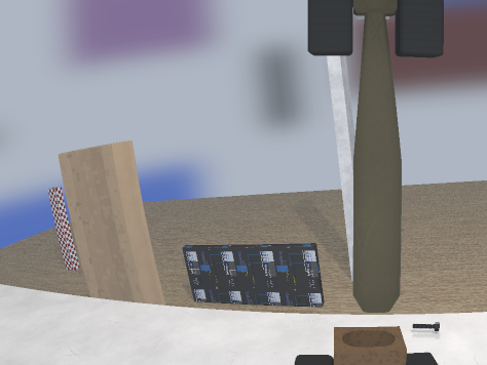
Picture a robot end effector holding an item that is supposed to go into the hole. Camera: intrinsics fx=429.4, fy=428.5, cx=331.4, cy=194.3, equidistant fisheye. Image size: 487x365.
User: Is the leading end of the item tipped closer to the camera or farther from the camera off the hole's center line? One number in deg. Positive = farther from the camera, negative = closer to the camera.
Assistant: -8
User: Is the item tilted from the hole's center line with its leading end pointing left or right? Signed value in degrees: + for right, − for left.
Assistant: +1
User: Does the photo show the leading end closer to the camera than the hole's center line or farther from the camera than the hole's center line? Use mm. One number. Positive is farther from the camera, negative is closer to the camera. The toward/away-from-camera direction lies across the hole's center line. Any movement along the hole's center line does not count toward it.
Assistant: +3
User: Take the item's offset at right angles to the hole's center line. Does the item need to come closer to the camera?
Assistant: Yes.
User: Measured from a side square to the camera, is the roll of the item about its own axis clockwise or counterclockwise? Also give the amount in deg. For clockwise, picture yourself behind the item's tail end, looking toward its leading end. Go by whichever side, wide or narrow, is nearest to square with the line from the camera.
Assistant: Counterclockwise, 4°
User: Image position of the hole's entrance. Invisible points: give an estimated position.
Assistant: (368, 338)
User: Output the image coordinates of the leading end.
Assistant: (376, 310)
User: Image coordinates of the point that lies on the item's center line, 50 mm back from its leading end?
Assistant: (377, 108)
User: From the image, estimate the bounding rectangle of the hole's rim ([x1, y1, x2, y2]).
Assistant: [342, 330, 395, 347]
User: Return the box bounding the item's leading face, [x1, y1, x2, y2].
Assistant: [362, 307, 390, 312]
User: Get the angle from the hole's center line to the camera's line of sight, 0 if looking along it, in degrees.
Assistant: 61°
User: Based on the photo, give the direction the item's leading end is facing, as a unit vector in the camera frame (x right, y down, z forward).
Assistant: [0.00, 1.00, 0.03]
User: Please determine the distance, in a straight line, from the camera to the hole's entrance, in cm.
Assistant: 10.9 cm
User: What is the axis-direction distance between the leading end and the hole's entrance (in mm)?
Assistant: 7 mm
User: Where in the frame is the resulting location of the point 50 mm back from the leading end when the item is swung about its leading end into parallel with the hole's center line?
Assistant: (380, 105)
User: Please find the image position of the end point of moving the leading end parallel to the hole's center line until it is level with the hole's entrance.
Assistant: (375, 333)
